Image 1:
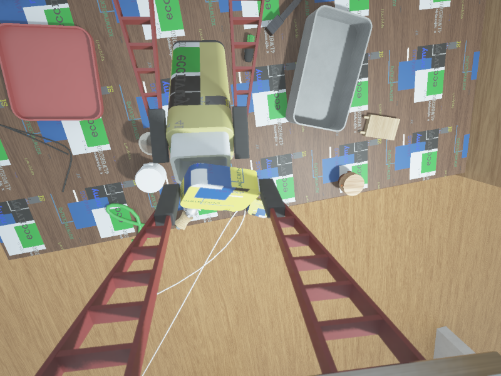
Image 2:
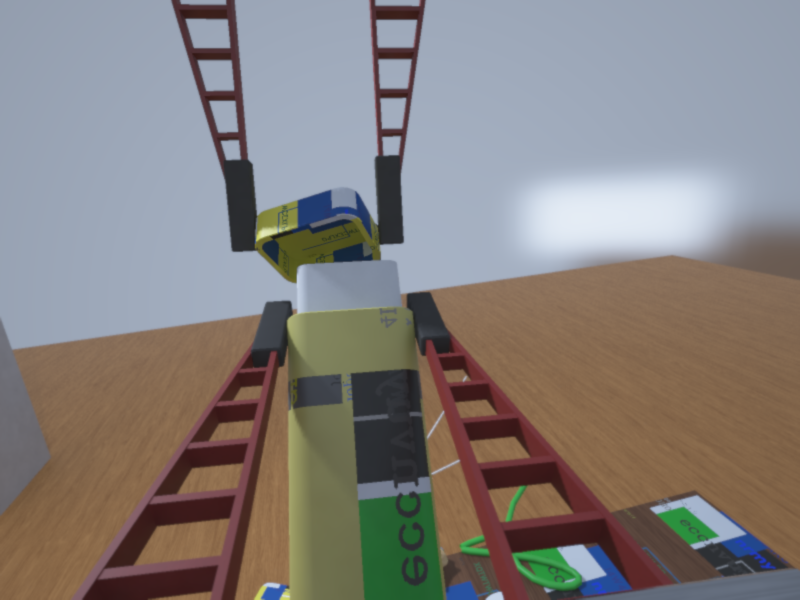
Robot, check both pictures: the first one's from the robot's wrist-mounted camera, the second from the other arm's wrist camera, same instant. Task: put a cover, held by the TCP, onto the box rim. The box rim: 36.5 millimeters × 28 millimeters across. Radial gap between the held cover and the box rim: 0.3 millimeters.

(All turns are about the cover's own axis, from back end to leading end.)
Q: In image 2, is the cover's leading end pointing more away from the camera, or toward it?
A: toward
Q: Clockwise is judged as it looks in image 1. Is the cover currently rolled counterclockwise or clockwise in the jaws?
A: clockwise
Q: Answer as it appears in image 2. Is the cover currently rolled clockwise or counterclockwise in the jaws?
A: counterclockwise
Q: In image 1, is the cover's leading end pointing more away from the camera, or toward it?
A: away
